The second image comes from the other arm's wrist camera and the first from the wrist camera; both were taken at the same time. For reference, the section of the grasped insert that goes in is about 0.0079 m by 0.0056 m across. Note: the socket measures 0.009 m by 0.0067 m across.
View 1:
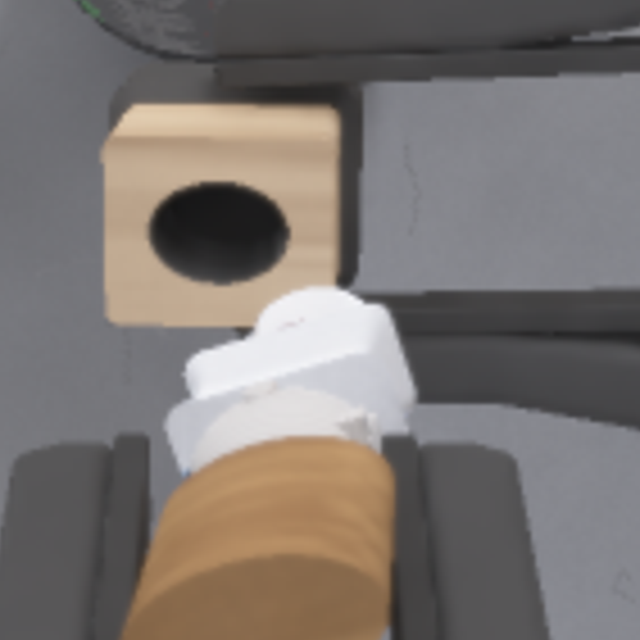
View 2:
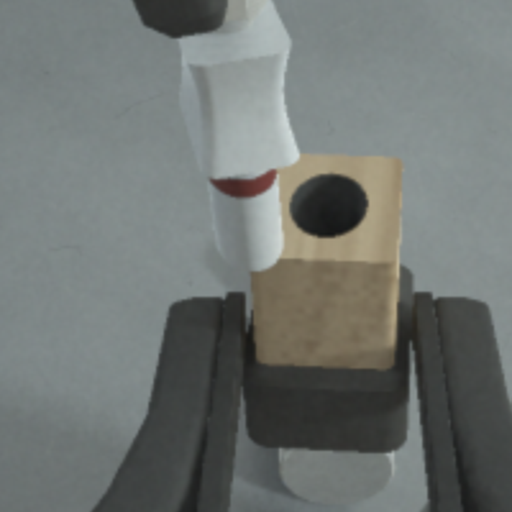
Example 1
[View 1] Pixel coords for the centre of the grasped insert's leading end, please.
(311, 328)
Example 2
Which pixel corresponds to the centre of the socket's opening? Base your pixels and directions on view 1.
(218, 233)
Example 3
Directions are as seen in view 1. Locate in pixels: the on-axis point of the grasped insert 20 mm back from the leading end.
(291, 432)
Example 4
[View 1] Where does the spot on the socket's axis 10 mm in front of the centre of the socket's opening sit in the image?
(205, 270)
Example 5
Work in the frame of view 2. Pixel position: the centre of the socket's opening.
(328, 204)
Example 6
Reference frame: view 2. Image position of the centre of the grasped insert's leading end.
(249, 244)
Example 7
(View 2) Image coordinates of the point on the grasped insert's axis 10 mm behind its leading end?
(238, 144)
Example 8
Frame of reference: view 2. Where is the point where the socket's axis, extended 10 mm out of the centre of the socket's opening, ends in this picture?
(327, 108)
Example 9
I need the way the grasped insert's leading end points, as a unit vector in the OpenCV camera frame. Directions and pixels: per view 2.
[0.04, 0.75, 0.66]
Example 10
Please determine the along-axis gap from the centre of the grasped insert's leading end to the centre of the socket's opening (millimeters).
0.3
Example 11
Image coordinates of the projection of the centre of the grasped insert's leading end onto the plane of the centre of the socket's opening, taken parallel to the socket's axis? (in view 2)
(250, 246)
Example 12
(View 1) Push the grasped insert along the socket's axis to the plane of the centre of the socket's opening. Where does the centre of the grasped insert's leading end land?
(311, 327)
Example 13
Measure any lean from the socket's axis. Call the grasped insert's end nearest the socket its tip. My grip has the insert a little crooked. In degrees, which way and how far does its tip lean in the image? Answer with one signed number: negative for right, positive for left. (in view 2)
-1.6°
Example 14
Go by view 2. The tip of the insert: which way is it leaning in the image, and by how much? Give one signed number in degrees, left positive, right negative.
-1.6°
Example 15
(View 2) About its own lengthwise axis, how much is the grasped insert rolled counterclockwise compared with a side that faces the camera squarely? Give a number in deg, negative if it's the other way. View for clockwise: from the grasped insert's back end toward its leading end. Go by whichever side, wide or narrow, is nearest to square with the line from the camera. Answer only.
7.6
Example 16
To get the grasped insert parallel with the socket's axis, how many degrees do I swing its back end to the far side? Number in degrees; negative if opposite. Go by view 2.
-1.3
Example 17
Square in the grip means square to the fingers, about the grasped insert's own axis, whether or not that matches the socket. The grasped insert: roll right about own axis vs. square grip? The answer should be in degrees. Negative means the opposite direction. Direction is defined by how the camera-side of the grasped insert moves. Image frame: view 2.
18.6
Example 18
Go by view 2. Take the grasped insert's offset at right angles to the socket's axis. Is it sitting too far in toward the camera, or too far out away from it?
Too far in toward the camera
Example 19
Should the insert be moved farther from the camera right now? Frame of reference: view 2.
Yes
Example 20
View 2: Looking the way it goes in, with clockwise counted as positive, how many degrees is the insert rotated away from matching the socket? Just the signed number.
-18.9
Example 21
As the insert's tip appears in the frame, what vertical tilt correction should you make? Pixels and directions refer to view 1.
Tip tilted down
